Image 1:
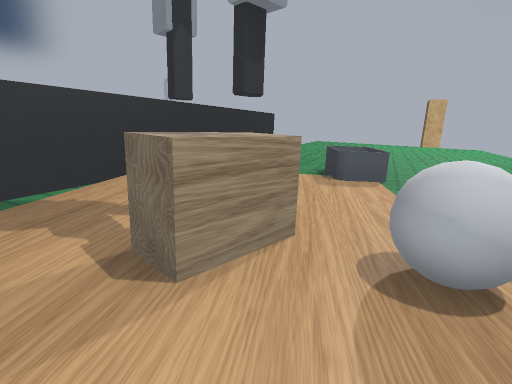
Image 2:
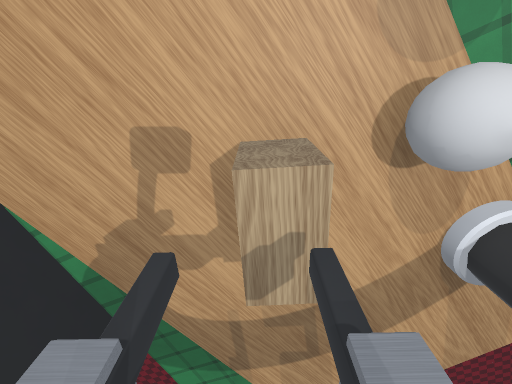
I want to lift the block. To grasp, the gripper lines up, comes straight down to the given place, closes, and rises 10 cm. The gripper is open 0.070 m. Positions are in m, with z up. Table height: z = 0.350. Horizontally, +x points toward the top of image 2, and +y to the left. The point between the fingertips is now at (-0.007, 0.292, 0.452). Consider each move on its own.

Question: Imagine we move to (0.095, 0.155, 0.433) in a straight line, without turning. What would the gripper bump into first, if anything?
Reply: Nothing

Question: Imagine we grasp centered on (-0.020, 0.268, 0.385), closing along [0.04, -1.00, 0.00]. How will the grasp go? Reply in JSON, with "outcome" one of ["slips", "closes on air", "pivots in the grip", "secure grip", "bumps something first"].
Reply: {"outcome": "secure grip"}

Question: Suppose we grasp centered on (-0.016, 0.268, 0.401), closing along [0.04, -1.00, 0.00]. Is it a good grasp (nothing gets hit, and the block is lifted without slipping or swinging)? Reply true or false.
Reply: true

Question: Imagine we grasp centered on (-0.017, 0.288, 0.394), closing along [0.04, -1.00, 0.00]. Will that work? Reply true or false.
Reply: false

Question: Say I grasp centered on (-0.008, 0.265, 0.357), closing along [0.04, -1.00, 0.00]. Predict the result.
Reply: It's held firmly, and lifts cleanly.

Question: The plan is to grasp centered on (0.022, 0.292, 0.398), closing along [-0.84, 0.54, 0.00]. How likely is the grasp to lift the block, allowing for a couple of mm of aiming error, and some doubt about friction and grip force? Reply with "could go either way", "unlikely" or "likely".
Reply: unlikely

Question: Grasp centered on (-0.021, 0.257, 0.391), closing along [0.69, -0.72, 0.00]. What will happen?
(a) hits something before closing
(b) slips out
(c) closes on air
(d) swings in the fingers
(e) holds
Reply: a

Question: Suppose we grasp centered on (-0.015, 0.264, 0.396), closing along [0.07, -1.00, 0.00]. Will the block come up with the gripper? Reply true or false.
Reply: true

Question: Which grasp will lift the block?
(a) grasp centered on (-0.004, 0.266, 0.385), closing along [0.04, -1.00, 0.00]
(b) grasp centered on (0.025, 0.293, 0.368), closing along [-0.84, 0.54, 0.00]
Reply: (a)

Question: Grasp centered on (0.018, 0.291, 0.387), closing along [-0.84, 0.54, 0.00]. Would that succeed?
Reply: No

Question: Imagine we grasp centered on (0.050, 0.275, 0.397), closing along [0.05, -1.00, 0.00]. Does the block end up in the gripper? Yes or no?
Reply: No

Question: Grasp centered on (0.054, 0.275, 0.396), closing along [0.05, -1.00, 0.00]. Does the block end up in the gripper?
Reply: No.
